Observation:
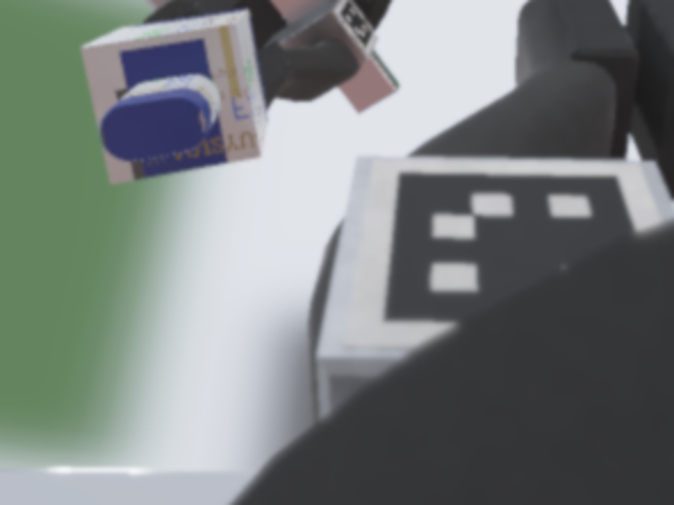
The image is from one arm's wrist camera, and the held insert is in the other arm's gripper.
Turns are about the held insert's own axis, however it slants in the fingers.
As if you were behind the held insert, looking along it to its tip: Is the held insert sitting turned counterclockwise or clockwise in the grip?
Counterclockwise

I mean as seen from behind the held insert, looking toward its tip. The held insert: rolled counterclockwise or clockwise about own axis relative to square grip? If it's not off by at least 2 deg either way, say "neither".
Counterclockwise

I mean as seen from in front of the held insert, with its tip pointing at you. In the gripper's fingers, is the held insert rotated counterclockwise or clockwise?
Clockwise
